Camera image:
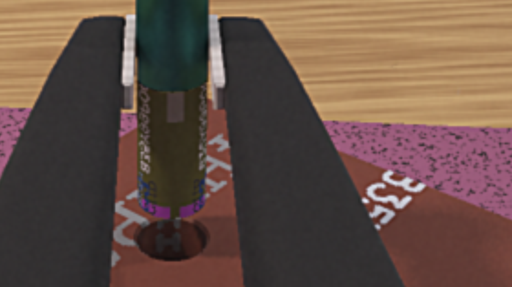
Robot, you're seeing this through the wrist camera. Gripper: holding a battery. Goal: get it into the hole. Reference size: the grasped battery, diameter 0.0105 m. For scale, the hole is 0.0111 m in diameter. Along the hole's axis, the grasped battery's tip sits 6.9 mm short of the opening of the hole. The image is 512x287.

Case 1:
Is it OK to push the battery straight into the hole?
Yes. It's lined up and straight, so slide it straight in.
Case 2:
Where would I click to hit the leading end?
(171,200)
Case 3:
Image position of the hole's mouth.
(171,237)
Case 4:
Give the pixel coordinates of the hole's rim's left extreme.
(136,236)
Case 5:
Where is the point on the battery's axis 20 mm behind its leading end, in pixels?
(172,86)
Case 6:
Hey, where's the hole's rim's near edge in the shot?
(171,259)
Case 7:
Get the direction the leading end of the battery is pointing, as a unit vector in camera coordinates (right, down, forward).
[0.00, 0.91, 0.42]
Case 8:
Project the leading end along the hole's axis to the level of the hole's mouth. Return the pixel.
(171,237)
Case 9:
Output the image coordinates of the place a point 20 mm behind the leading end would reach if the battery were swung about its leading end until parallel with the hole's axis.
(172,87)
